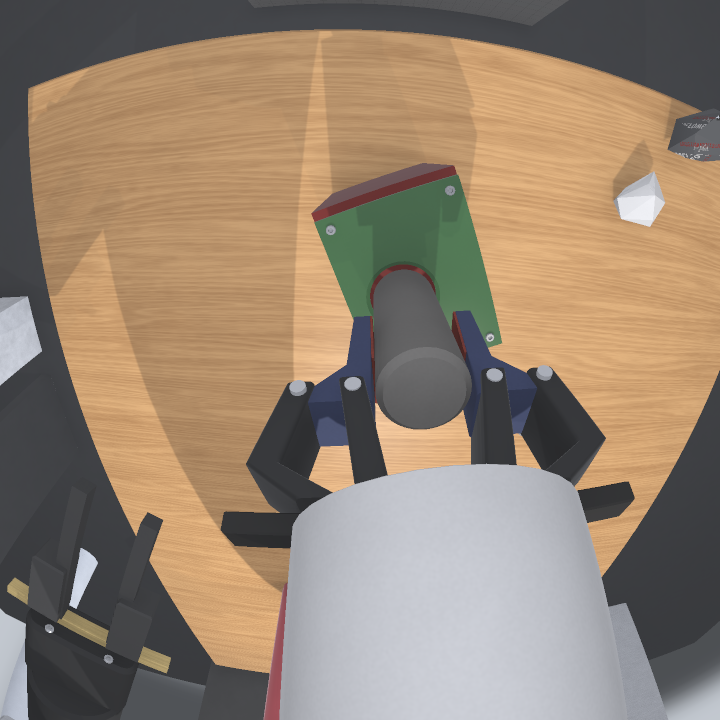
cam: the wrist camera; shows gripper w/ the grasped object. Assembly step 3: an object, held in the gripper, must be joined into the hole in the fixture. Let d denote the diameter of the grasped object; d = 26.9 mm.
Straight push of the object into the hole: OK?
Yes. It's lined up and straight, so guide it straight in.

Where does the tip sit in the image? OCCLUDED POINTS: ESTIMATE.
[403, 297]

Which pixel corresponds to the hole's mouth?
[403, 297]

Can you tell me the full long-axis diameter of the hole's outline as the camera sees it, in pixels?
67 px

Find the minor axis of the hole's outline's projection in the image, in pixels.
62 px

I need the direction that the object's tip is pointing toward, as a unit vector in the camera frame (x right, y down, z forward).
[0.02, -0.47, 0.88]

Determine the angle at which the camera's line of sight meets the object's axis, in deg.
20 degrees

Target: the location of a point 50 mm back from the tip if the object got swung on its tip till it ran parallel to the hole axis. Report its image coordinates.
[414, 346]

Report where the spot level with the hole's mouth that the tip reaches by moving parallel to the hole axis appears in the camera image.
[403, 297]

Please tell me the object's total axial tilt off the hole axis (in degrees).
0 degrees
